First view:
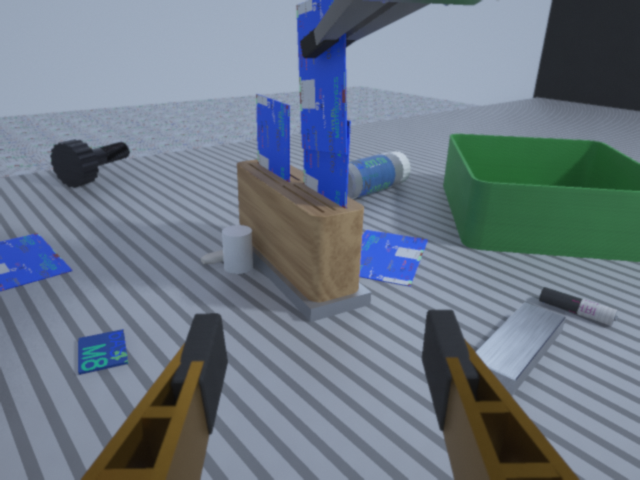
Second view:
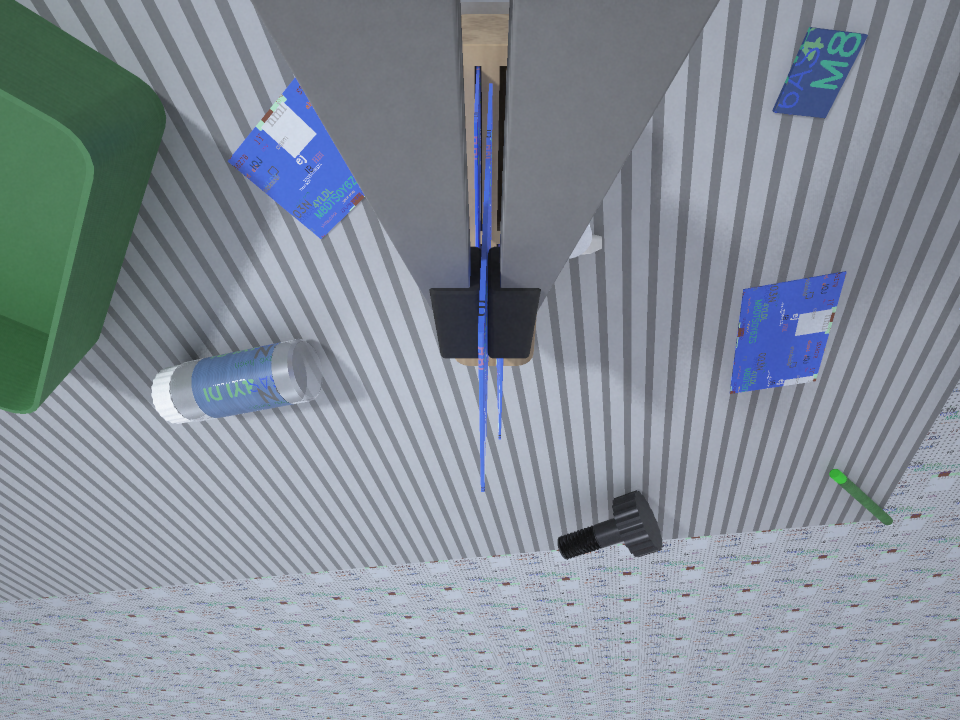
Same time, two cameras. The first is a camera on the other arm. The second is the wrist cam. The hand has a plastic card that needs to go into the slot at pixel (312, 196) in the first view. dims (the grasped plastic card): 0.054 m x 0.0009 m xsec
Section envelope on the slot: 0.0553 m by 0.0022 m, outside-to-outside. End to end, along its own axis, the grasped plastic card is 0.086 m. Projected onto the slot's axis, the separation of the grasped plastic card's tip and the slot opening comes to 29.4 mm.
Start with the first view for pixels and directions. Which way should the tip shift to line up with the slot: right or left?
Left
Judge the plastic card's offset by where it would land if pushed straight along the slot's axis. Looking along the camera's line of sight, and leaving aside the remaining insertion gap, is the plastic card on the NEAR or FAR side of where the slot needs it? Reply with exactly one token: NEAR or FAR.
NEAR
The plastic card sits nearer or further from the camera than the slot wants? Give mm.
Nearer, 2 mm.
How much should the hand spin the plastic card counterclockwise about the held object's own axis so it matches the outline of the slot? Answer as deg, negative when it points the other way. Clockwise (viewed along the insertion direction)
0
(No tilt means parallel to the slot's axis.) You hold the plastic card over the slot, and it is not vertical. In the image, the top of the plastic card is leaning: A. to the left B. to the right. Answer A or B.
A
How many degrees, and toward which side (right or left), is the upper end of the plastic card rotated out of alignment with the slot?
3° to the left
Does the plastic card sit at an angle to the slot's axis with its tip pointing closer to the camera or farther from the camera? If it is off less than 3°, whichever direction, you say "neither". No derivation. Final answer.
Closer
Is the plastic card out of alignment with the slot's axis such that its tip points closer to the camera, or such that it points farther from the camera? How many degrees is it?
8° closer
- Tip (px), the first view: (322, 151)
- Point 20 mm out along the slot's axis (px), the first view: (313, 165)
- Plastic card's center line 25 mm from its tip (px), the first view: (321, 109)
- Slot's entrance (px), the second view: (501, 157)
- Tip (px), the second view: (490, 179)
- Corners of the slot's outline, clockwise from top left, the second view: (499, 66), (506, 66), (502, 230), (496, 230)
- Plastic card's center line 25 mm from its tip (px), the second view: (488, 231)
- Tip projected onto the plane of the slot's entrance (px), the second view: (489, 144)
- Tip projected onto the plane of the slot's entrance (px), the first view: (321, 197)
